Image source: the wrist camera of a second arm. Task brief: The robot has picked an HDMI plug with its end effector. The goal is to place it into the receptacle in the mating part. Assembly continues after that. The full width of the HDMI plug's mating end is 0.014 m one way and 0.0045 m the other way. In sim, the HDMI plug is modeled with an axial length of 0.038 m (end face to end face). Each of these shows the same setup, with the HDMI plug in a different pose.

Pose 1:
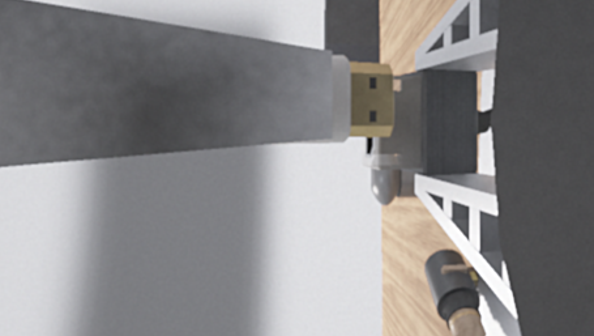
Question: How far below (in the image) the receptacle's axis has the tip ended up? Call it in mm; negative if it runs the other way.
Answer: -4.5
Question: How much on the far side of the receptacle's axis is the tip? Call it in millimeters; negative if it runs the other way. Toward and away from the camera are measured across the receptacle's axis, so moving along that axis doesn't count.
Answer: -15.5
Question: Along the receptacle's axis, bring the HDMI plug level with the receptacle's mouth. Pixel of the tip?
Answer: (397, 100)

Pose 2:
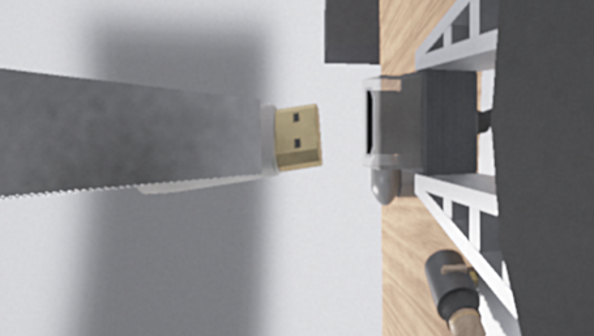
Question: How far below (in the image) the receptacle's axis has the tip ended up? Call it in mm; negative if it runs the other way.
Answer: 2.0
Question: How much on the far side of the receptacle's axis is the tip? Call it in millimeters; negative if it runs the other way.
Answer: -0.5
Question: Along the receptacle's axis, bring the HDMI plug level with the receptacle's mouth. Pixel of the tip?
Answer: (370, 131)

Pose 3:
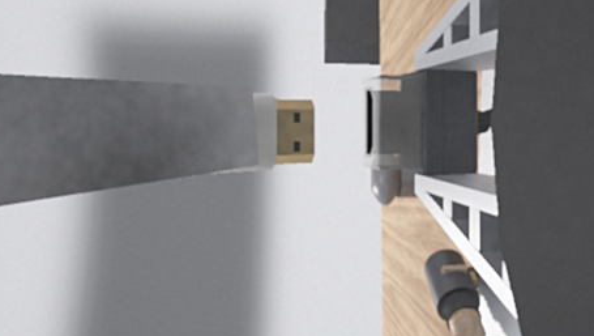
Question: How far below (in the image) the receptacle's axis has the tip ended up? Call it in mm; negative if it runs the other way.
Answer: 1.9
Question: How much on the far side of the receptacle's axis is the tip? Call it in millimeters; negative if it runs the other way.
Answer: 4.2
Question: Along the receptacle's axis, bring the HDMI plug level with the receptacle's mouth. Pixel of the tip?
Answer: (363, 130)

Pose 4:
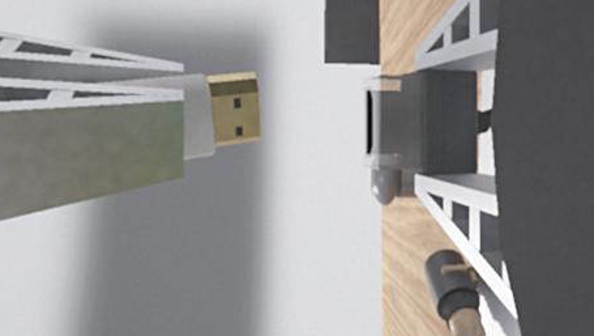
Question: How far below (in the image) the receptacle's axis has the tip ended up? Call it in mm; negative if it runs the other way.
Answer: -2.7
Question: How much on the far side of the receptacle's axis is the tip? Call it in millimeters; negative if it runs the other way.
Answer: -4.3
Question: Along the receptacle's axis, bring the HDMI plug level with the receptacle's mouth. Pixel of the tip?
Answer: (376, 110)

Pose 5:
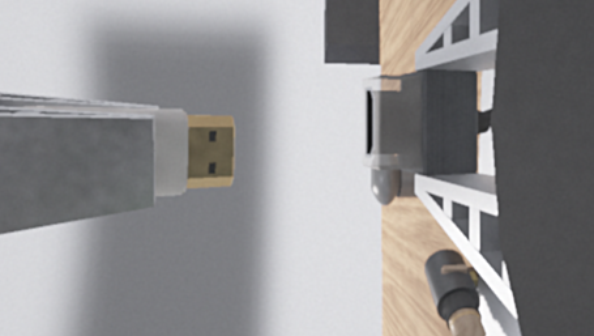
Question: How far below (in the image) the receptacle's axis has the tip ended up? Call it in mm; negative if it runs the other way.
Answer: 5.7
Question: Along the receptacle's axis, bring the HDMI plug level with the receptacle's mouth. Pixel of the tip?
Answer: (370, 148)

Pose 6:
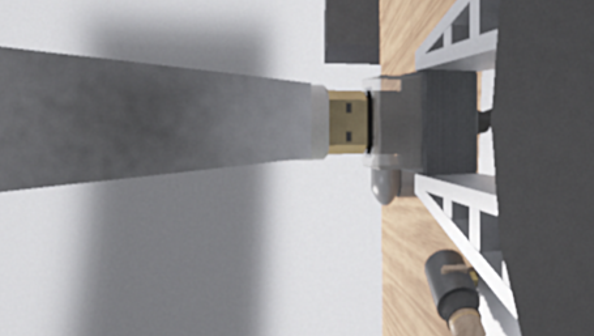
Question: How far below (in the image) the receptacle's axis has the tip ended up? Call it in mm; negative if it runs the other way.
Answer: 0.0
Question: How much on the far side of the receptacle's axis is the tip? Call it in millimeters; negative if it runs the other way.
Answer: 0.0
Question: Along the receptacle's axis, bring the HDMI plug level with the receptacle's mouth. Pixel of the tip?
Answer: (369, 122)

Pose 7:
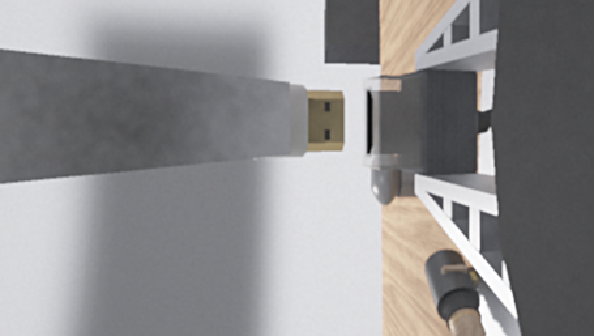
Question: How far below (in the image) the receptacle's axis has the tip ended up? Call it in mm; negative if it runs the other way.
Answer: -0.3
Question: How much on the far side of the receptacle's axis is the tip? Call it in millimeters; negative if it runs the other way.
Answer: 5.6
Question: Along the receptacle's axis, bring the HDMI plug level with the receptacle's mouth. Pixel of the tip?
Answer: (361, 120)

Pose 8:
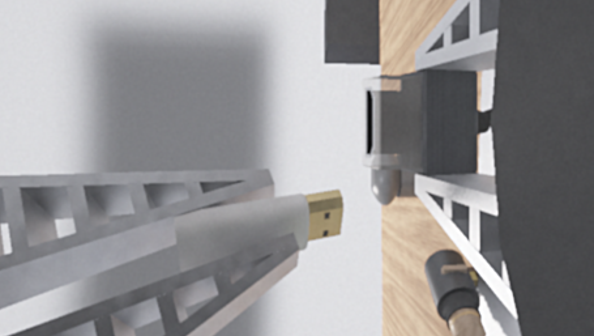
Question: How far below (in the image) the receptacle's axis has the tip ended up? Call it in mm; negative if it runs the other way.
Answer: 21.5
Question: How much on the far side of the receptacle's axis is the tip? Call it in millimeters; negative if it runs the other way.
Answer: 18.7
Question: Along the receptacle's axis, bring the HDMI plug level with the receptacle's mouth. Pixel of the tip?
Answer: (347, 214)
